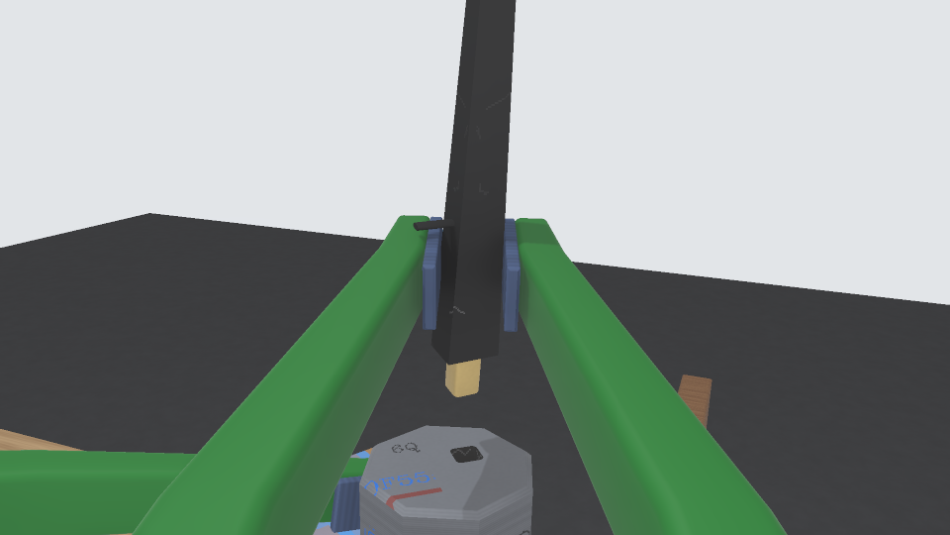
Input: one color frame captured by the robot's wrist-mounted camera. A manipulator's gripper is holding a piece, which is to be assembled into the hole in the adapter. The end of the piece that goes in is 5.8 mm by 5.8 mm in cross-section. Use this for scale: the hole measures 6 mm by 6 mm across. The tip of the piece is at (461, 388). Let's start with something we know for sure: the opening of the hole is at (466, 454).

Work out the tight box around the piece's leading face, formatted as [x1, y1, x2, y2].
[443, 378, 480, 398]
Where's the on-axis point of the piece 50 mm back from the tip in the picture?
(479, 157)
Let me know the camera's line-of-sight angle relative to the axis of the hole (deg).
60 deg
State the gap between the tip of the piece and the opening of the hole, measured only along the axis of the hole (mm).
13.3 mm
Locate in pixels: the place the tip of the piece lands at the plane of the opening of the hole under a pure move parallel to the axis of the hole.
(460, 445)
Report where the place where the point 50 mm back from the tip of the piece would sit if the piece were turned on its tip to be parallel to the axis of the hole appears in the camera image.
(466, 150)
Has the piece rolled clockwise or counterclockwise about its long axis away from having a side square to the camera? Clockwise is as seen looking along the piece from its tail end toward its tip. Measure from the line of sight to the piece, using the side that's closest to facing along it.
counterclockwise
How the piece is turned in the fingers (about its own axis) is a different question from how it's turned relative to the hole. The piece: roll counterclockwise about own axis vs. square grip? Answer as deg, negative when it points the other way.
27
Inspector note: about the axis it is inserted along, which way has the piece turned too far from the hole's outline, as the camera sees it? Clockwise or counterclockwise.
counterclockwise
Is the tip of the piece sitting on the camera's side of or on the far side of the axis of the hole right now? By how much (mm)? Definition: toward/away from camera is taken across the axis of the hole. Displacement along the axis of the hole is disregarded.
far side, 3.7 mm
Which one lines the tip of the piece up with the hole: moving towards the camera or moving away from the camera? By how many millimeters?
towards, 3.7 mm
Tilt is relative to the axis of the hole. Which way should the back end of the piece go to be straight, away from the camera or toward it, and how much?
Away from the camera, 8 degrees.
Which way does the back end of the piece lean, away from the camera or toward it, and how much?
Toward the camera, 8 degrees.
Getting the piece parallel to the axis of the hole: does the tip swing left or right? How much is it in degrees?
right, 3 deg
